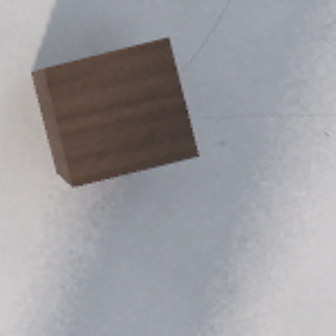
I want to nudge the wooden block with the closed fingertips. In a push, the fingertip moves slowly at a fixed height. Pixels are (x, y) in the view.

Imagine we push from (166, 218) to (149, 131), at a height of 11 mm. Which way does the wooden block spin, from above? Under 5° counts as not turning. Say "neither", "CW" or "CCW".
CCW

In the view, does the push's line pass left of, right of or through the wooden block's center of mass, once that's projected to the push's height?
Right of it

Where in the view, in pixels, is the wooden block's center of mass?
(107, 110)
